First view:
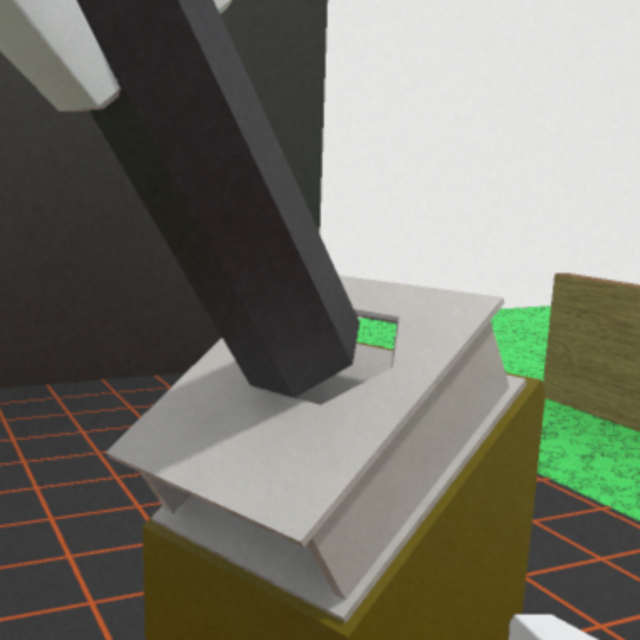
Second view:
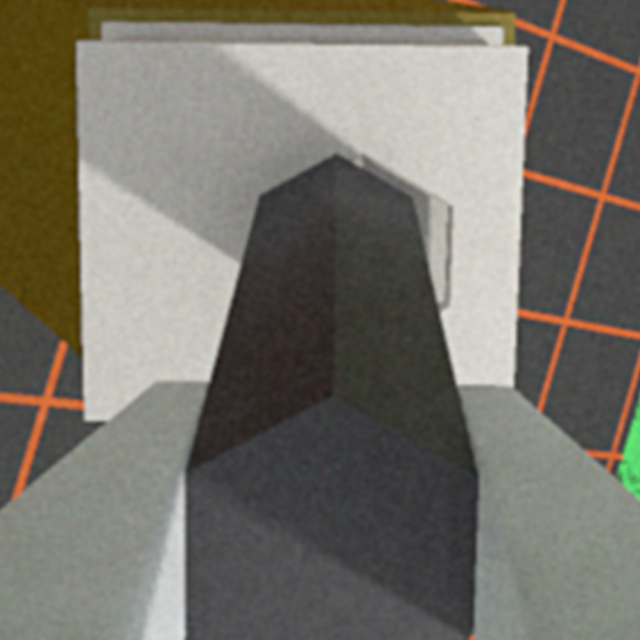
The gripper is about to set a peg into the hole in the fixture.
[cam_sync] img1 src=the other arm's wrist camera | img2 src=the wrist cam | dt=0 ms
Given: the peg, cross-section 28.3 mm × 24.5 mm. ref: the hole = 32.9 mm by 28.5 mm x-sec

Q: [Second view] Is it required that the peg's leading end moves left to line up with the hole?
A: No
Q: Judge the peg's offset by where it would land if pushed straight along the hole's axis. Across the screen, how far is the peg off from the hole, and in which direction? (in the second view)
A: 3.6 mm to the left
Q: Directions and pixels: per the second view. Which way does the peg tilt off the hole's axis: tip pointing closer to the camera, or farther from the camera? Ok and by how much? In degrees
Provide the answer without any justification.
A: Farther, 1.2°
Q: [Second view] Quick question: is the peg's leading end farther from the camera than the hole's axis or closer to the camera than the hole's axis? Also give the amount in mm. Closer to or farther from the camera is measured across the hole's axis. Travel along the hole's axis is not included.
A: Closer, 4.1 mm
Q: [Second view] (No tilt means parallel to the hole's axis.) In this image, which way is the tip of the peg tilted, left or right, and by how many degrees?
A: Right, 1.7 degrees
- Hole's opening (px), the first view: (331, 353)
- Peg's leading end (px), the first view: (305, 354)
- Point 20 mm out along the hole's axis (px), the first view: (299, 281)
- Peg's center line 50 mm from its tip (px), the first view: (204, 161)
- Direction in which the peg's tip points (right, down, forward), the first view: [0.42, 0.71, 0.56]
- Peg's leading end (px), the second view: (335, 239)
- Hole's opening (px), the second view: (360, 256)
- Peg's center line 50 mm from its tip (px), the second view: (333, 360)
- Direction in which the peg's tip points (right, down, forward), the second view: [-0.01, -0.15, 0.99]
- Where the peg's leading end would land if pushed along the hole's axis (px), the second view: (335, 234)
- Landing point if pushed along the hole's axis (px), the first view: (308, 362)
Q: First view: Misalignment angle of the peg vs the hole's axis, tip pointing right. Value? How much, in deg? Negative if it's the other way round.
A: 2.1
